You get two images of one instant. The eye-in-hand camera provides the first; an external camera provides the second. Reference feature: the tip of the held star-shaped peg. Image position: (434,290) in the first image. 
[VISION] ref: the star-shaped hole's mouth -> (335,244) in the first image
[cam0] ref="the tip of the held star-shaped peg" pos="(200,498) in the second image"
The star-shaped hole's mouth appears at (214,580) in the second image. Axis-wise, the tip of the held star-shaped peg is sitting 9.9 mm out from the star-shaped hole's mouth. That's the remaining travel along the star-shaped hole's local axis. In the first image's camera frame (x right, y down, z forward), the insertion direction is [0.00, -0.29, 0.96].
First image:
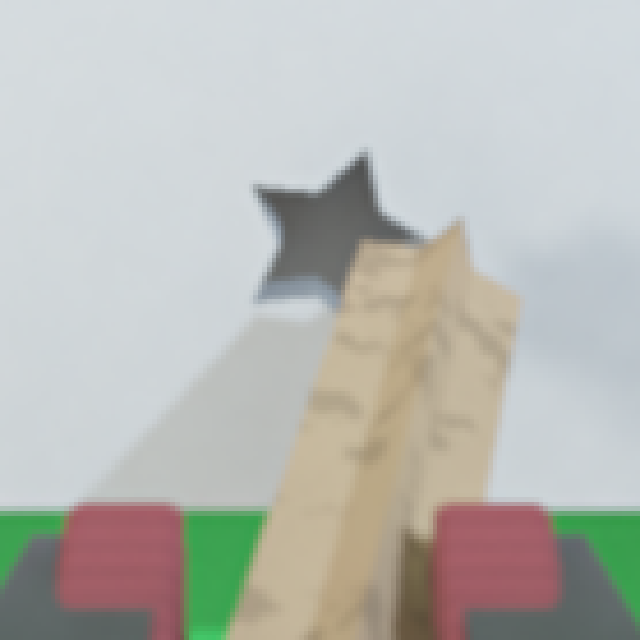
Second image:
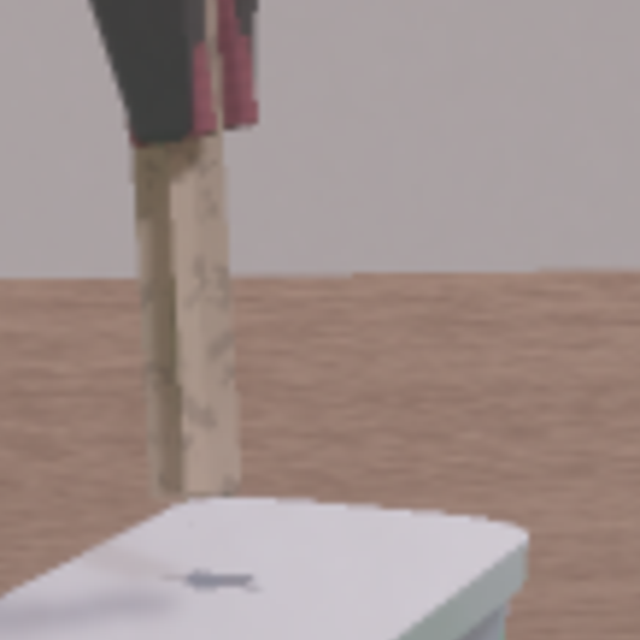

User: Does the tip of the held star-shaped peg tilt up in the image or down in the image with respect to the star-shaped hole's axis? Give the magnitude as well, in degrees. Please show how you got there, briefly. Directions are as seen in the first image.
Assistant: Tip at (434,290)
30 mm back along its center line: (375,518)
If it were straight, that would be at (462,431)
The difference has a component of 91.0 px down in the image
At about 19.3 px/mm, that's 91.0 / 19.3 = 4.7 mm
Its back end leans asin(4.7 / 30) = 9° that way, so its tip points up in the image
Answer: 9 deg up
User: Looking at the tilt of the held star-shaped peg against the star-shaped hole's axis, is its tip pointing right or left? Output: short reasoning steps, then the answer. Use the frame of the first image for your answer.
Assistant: Tip at (434,290)
30 mm back along its center line: (375,518)
If it were straight, that would be at (462,431)
The difference has a component of 85.4 px left
At about 20.21 px/mm, that's 85.4 / 20.21 = 4.2 mm
Its back end leans asin(4.2 / 30) = 8° that way, so its tip points right
Answer: Right
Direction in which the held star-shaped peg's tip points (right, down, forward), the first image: [0.14, -0.43, 0.89]
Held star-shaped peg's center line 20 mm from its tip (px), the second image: (190,310)
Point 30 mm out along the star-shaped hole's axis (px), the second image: (231,304)
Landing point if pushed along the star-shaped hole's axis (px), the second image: (194,589)
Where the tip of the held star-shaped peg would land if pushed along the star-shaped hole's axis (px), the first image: (427,254)
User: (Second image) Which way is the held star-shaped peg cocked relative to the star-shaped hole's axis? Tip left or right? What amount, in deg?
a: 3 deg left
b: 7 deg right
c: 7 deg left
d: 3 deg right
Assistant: b
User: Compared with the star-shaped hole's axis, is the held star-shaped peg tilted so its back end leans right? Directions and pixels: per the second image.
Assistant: No
